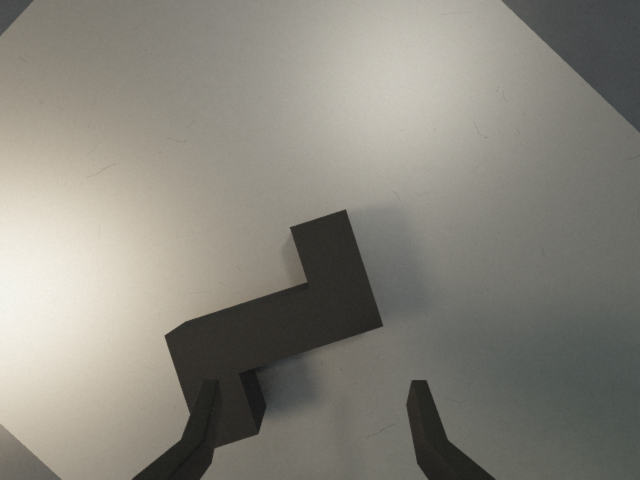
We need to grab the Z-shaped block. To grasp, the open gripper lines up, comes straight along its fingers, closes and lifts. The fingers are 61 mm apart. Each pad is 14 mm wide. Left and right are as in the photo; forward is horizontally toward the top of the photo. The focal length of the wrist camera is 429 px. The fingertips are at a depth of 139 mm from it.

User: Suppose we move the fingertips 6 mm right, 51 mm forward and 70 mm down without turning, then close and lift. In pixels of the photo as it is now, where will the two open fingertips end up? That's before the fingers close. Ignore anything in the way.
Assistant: [264, 234] and [389, 235]

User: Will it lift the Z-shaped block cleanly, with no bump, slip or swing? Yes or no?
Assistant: Yes
